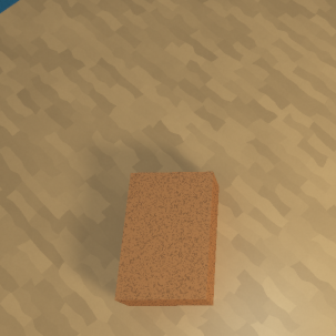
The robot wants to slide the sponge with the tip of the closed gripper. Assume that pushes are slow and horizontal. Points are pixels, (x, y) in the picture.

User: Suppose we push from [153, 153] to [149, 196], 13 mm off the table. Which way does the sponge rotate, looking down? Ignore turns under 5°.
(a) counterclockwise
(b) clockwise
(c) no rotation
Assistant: a
